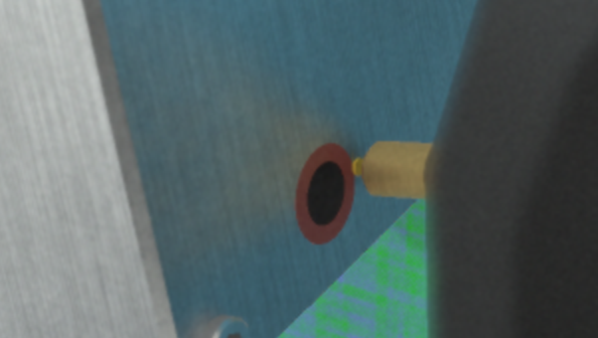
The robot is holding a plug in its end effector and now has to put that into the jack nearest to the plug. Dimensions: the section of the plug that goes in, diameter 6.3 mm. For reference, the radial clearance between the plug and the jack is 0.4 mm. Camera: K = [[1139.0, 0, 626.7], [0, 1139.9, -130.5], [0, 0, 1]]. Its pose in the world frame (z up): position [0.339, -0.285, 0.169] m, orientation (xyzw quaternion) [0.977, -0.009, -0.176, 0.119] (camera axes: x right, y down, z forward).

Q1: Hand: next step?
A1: Move the plug 3 mm toward the bottom of the picture and 6 mm to the near side. Then guide it straight in.

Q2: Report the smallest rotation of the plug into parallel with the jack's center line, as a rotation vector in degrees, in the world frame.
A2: [0, -1, 0]

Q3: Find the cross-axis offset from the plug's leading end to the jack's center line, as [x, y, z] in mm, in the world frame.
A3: [0.0, 0.4, 7.0]

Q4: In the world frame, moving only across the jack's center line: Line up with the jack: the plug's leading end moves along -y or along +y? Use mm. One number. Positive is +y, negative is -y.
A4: 0
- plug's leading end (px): (371, 167)
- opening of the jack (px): (326, 193)
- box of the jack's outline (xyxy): [306, 161, 344, 225]
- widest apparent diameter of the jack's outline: 65 px
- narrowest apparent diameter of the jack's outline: 37 px
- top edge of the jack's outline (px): (330, 161)
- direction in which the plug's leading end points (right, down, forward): [-0.94, 0.04, 0.34]
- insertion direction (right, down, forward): [-0.93, 0.04, 0.36]
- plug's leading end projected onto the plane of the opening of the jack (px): (360, 167)
